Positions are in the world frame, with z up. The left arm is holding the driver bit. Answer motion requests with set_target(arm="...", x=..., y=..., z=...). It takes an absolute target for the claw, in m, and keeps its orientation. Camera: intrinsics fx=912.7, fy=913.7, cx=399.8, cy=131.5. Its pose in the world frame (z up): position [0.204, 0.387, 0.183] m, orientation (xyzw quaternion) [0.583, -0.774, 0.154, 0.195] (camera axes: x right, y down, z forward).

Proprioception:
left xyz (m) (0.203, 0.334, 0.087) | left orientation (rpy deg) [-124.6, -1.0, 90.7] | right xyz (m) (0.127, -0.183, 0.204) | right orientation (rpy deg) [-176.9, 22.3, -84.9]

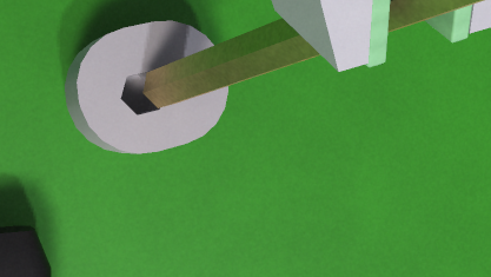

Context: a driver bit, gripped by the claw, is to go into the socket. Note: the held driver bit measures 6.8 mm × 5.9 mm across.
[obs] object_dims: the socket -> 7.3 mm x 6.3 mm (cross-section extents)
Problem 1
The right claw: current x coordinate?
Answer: 0.127

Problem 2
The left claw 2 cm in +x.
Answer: set_target(arm="left", x=0.223, y=0.334, z=0.087)

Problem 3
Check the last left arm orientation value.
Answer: [-124.6, -1.0, 90.7]

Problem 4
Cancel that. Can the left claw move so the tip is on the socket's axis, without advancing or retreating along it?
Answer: set_target(arm="left", x=0.203, y=0.337, z=0.087)
